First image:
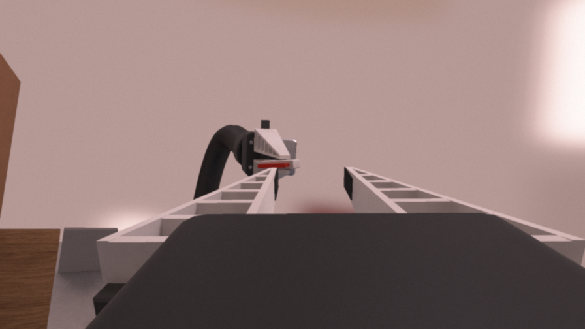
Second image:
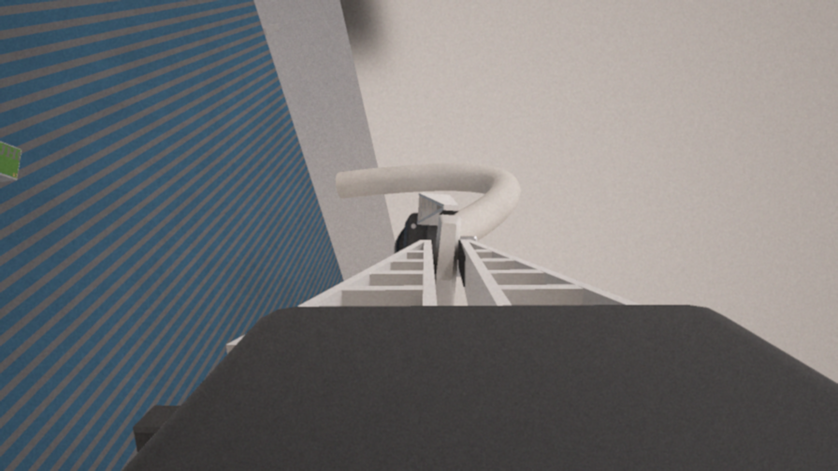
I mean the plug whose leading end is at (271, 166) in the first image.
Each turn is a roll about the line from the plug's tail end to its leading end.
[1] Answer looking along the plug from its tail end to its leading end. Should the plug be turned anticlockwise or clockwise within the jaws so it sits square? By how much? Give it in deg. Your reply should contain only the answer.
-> 7° anticlockwise
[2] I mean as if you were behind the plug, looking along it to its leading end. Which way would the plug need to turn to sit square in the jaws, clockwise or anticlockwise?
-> anticlockwise
